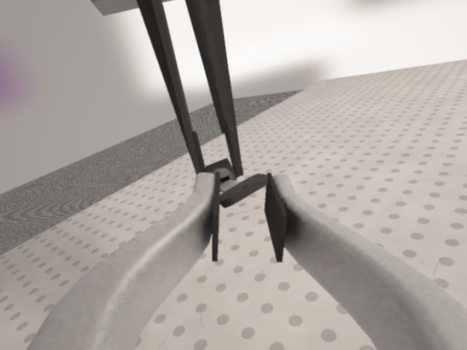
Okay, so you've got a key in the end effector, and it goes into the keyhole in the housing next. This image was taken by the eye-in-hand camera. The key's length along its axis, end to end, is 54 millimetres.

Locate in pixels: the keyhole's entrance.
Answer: (222, 180)
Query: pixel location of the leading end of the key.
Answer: (226, 183)
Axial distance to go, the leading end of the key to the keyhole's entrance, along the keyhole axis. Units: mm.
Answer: Can't tell exactly when looking along the axis: about 0 to 13 mm. A look from the side would help.
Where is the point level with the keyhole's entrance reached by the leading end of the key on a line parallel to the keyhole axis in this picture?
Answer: (225, 179)
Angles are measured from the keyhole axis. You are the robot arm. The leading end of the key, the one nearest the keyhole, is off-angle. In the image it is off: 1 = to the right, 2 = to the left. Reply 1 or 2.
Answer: 2
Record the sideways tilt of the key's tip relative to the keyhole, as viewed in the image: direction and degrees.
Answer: Left, 4°
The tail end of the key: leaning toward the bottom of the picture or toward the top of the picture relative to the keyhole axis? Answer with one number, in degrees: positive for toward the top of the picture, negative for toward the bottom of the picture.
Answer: 10
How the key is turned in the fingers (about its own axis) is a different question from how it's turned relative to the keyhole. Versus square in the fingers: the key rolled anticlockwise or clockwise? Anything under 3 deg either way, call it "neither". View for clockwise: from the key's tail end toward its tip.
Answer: Anticlockwise
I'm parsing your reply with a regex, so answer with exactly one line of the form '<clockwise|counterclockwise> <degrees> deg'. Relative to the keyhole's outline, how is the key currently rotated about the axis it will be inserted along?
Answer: counterclockwise 7 deg
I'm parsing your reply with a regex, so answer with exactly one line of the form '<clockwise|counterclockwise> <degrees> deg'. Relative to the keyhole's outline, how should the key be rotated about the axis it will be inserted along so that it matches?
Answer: clockwise 7 deg
